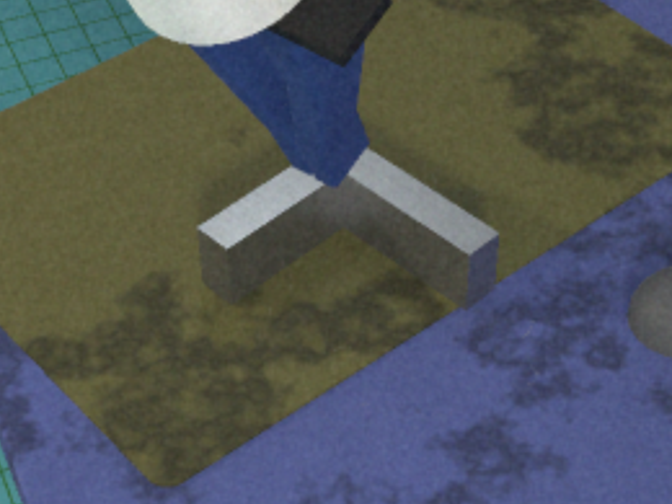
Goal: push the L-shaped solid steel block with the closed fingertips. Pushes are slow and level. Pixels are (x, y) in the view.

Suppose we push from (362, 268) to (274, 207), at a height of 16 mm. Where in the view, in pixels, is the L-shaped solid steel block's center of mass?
(348, 223)

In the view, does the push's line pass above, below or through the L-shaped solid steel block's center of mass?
Below it

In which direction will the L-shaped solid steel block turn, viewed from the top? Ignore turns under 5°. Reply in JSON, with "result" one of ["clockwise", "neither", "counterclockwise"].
{"result": "clockwise"}
